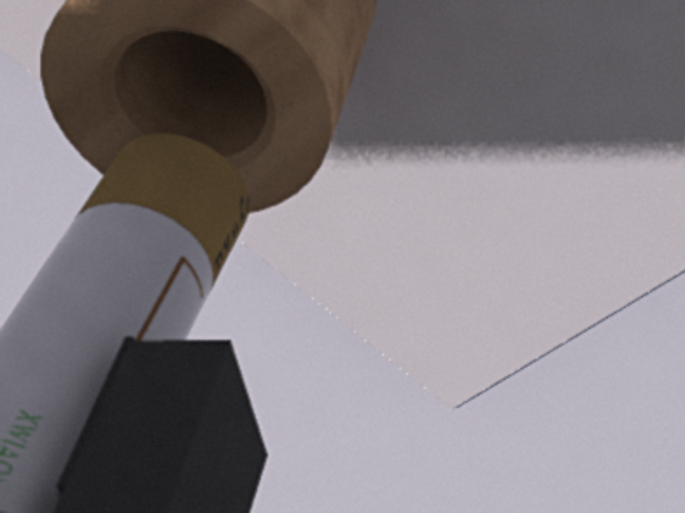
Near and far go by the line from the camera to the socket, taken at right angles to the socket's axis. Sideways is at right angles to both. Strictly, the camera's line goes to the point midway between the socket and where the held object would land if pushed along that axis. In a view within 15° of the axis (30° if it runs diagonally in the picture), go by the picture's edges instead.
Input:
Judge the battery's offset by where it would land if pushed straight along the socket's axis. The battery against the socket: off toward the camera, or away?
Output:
away

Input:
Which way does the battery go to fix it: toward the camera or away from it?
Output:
Toward the camera, 4.6 mm.

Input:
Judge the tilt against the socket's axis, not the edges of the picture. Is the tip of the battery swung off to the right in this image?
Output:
Yes.

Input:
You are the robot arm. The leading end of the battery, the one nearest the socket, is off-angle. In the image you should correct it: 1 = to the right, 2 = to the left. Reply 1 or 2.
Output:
2

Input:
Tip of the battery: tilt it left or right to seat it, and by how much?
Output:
Left by 3°

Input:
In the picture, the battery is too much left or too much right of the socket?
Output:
Too much right

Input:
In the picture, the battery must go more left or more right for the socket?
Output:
More left

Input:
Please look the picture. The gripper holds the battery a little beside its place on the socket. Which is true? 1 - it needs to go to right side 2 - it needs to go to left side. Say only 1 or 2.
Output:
2
